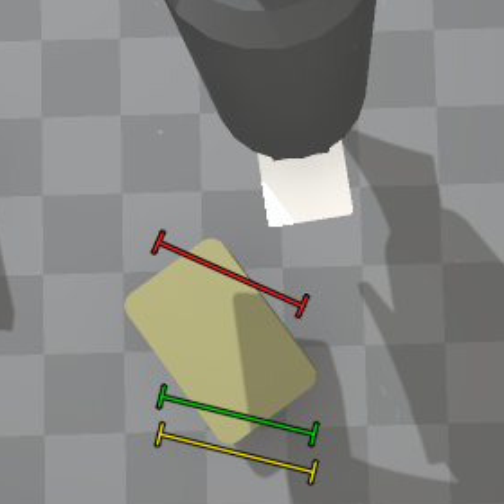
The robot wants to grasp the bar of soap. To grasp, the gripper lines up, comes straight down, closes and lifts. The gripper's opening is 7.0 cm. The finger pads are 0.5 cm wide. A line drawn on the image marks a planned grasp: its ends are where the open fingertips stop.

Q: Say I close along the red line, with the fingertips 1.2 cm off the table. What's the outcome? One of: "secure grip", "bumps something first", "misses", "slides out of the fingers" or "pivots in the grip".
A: slides out of the fingers
